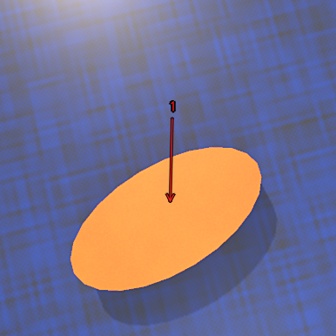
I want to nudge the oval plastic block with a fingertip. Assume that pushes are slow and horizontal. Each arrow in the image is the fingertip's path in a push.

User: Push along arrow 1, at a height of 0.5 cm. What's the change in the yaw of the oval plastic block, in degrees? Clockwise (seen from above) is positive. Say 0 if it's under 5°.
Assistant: 0
